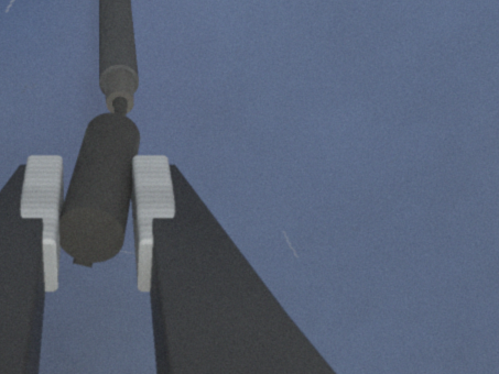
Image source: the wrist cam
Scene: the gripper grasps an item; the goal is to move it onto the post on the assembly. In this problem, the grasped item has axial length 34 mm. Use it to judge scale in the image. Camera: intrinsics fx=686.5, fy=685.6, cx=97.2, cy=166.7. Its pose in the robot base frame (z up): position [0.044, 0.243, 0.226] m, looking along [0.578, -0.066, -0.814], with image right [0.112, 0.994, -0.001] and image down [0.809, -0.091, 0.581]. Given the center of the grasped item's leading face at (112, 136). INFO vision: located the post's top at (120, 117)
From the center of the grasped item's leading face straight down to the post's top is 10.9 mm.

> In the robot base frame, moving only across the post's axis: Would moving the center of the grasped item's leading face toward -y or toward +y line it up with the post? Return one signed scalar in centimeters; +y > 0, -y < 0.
0.18
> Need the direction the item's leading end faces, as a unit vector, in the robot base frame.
[0.08, 0.12, -0.99]
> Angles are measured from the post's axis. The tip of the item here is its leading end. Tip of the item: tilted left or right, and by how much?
Right by 7.2°
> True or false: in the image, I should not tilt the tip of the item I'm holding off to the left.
False
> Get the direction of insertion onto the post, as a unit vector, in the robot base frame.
[0.00, 0.00, -1.00]
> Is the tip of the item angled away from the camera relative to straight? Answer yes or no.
yes
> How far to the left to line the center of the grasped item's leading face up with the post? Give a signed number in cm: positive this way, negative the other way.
-0.19
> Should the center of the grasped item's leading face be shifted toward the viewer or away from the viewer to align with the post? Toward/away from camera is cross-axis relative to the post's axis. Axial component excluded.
Away
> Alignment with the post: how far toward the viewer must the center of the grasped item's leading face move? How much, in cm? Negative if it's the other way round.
-0.21
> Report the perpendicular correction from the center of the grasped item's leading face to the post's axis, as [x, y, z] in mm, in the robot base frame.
[2.2, 1.8, 0.0]
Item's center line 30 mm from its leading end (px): (92, 222)
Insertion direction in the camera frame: [0.00, -0.58, 0.81]
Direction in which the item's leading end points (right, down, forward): [0.13, -0.52, 0.84]
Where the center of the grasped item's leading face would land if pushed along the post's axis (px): (111, 109)
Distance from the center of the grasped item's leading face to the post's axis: 0.28 cm
